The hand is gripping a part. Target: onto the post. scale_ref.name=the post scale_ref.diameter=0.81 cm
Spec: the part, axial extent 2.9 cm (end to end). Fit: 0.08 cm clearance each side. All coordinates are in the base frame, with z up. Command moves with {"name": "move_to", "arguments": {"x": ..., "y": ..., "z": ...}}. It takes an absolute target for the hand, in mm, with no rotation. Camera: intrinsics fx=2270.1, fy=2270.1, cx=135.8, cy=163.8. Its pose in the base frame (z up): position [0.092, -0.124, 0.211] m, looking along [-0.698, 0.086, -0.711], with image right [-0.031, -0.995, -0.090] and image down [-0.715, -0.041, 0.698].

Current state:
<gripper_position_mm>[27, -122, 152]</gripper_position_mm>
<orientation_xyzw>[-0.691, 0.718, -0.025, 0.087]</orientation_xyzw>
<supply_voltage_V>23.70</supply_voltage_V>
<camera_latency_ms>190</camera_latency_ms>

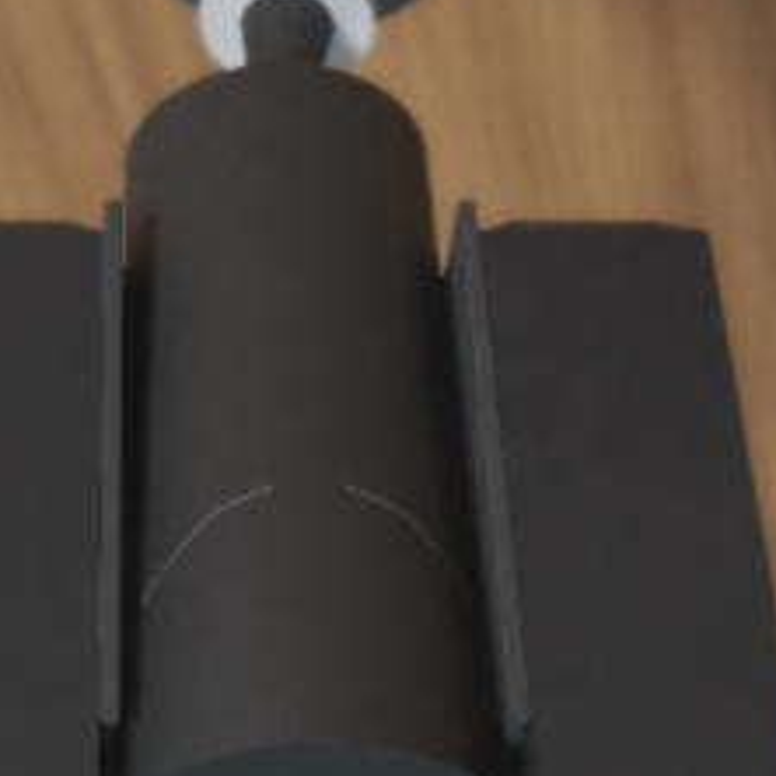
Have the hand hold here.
{"name": "move_to", "arguments": {"x": 27, "y": -122, "z": 152}}
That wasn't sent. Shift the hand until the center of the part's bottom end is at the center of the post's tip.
{"name": "move_to", "arguments": {"x": 27, "y": -122, "z": 149}}
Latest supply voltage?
23.70 V
